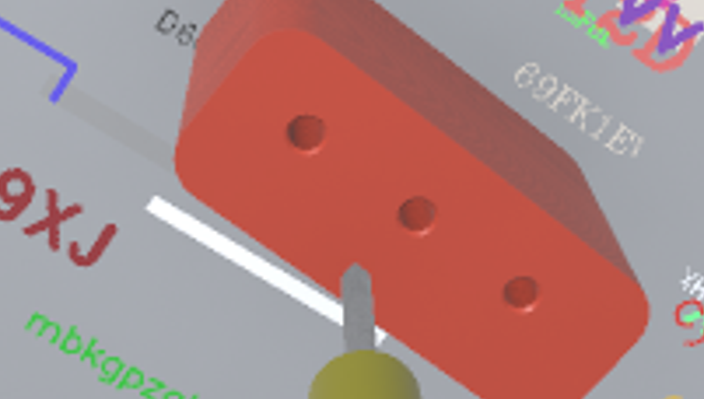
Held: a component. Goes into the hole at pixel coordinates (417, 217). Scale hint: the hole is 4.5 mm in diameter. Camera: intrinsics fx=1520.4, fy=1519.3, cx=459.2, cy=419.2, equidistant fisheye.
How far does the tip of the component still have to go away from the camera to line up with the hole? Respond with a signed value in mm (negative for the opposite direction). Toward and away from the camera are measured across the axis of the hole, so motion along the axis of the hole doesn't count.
-5
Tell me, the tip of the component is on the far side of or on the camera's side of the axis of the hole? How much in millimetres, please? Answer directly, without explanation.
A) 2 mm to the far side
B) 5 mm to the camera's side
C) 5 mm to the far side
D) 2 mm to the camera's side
C
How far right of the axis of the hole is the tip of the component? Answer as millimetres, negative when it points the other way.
-9
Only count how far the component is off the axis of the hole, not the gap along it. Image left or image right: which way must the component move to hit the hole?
Image right
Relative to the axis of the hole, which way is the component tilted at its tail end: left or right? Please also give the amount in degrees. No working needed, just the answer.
left, 1°
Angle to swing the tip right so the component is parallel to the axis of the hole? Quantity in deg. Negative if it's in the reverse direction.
-1
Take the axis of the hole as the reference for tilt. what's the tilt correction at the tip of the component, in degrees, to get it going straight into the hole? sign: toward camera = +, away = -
+3°
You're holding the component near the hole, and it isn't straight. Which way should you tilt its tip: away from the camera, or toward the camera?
toward
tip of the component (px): (354, 265)
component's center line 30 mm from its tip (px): (361, 360)
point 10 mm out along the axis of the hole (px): (424, 246)
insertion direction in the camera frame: [-0.11, -0.49, 0.86]
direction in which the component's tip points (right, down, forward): [-0.09, -0.45, 0.89]
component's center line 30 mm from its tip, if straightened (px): (367, 370)
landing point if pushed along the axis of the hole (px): (354, 264)
